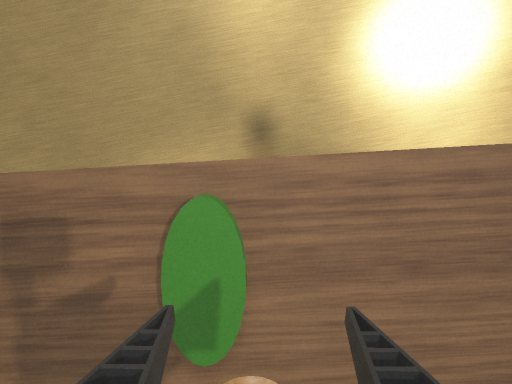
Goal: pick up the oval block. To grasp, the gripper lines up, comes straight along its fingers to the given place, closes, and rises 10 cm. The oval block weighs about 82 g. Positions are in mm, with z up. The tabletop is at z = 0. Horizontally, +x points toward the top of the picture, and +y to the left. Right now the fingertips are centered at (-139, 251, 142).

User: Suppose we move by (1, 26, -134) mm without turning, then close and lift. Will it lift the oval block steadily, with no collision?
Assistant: No.

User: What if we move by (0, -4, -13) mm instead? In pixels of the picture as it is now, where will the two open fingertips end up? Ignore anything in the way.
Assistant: (191, 298) and (348, 299)

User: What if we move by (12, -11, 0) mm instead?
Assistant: (203, 283) and (377, 285)
